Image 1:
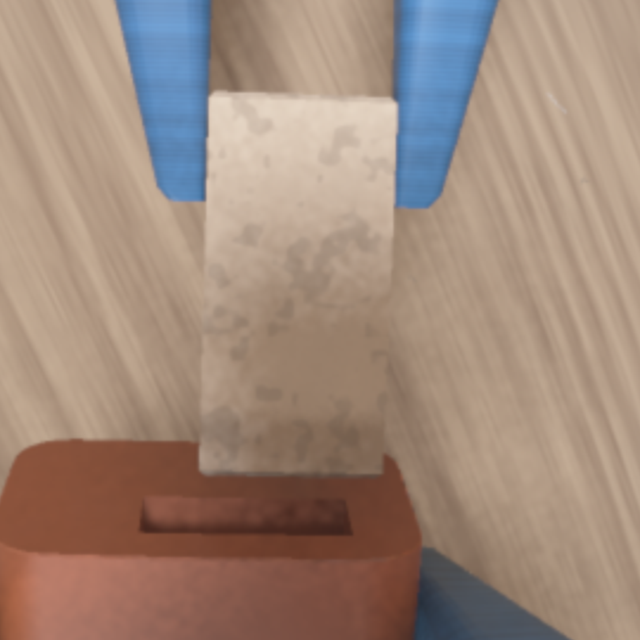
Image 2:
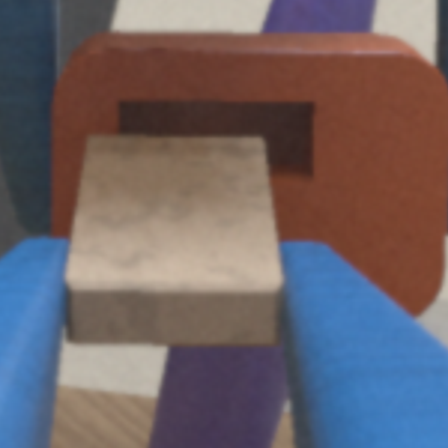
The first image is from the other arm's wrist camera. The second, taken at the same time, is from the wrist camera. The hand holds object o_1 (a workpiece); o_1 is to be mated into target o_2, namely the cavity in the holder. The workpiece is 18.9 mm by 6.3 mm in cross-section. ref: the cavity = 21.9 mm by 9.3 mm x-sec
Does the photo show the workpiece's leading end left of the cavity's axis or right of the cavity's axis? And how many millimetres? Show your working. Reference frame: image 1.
Tip at (289, 471), cavity at (245, 515)
Gap along the axis ≈ 4.6 mm
Pushed straight in, it lands at (287, 510)
Its miss has a component of 42.1 px right
Scale that way ≈ 9.48 px/mm
Offset = 42.1 / 9.48 = 4.4 mm
Final answer: Right, 4.4 mm
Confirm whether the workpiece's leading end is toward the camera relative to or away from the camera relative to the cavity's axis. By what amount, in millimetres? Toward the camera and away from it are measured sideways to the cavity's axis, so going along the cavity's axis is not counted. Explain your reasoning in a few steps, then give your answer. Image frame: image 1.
Tip at (289, 471), cavity at (245, 515)
Gap along the axis ≈ 4.6 mm
Pushed straight in, it lands at (287, 510)
Its miss has a component of 6.5 px away from the camera
Scale that way ≈ 3.86 px/mm
Offset = 6.5 / 3.86 = 1.7 mm
Final answer: Away, 1.7 mm
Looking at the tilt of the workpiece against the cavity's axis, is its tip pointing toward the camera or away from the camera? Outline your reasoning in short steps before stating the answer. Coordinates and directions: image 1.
If it were straight, the workpiece would be seen about 68° from end-on
It's seen about 77° from end-on
Its rear end leans 77 - 68 = 9° away from the camera, so its tip points toward the camera
Final answer: Toward
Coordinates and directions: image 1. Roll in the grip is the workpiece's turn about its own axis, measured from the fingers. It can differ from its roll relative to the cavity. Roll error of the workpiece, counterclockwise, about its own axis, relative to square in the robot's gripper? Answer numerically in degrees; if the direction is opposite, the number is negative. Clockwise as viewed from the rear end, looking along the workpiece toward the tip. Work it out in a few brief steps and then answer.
Across its tip, its midline runs from (205, 469) to (372, 472)
Square in the fingers, that would run from (205, 469) to (372, 472)
So it's rolled about 0°
Final answer: 0
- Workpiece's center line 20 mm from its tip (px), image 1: (295, 281)
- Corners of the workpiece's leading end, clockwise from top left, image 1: (205, 463), (369, 467), (375, 478), (204, 474)
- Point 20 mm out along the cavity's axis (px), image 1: (250, 333)
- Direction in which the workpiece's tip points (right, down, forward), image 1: [-0.03, 0.99, 0.10]
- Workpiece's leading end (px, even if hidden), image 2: (175, 162)
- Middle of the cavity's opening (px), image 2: (215, 141)
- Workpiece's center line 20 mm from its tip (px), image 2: (174, 233)
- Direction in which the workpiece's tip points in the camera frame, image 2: [-0.02, -0.21, 0.98]
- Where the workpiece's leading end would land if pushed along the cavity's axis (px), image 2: (175, 154)
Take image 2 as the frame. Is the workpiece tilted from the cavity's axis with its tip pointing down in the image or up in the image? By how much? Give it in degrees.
Up, 9 deg
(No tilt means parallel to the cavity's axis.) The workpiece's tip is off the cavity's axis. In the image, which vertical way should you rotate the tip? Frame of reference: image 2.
Down
